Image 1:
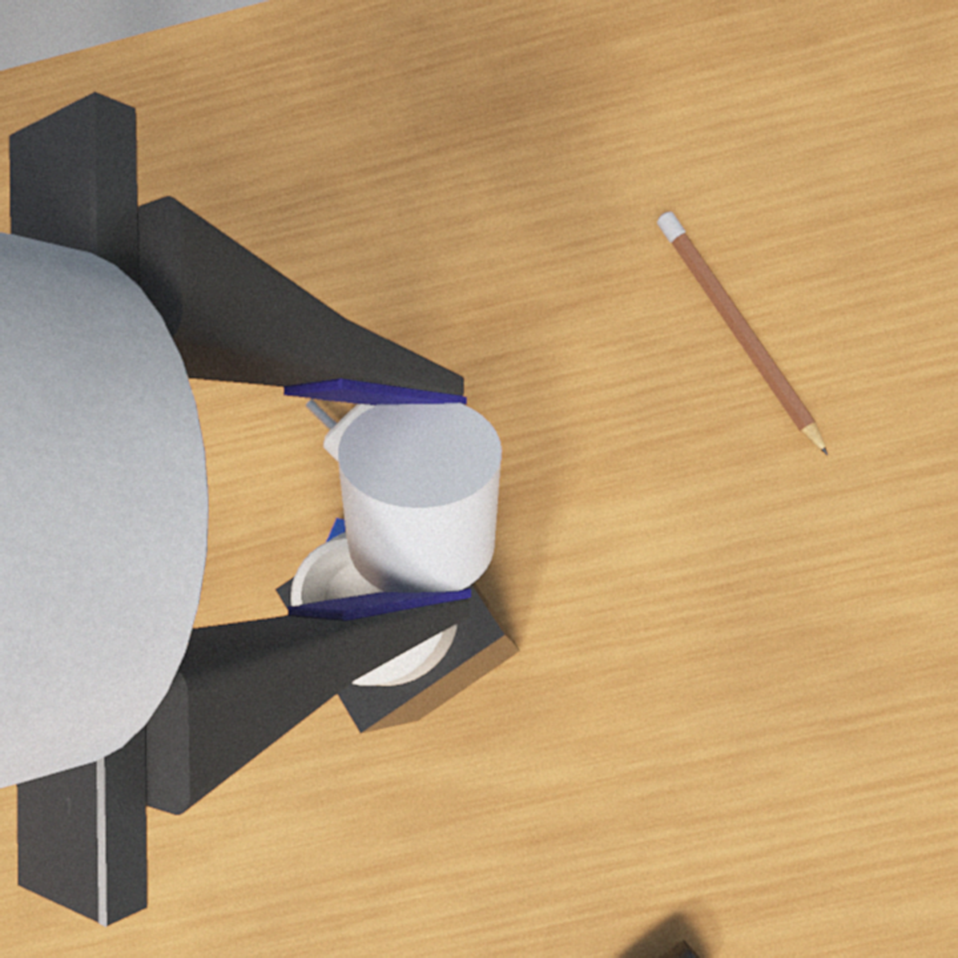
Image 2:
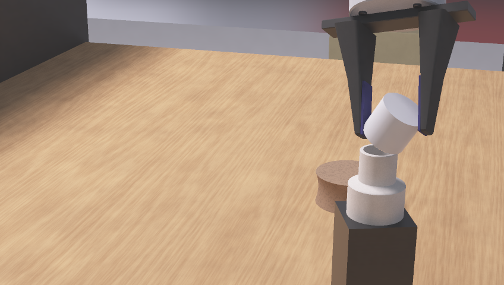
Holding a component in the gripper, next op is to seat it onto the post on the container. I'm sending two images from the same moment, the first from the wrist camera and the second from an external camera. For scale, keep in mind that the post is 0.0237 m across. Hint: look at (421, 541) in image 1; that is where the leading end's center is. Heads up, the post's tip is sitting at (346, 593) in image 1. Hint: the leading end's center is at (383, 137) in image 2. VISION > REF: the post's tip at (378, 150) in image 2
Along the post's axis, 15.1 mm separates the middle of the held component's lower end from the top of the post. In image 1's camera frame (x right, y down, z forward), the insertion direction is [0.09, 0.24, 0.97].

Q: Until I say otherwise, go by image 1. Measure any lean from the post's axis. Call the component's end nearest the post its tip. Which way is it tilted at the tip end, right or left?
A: left

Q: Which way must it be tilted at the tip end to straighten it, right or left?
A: right

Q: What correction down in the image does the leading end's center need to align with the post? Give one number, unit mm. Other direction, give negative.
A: +8.0

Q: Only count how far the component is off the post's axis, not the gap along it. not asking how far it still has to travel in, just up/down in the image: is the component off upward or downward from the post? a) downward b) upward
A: b

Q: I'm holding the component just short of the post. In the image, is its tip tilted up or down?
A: Down

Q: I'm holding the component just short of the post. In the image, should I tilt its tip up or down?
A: Up

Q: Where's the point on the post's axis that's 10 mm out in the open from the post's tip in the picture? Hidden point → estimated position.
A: (334, 587)

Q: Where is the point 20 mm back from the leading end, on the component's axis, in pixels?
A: (420, 465)

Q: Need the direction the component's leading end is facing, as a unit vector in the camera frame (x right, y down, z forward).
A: [-0.04, 0.71, 0.71]

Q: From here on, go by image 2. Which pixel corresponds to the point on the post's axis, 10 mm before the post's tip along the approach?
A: (379, 134)

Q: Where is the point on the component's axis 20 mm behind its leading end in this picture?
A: (400, 113)

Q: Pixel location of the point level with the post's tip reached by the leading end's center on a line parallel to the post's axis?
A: (381, 161)

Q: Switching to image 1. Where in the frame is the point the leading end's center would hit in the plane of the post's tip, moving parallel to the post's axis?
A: (432, 553)

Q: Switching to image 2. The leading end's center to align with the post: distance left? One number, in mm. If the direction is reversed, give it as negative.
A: +2.1

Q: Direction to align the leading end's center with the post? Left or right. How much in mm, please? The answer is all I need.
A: left, 2.1 mm

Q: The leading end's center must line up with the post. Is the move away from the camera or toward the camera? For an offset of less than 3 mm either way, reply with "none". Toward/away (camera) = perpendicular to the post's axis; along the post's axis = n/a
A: away
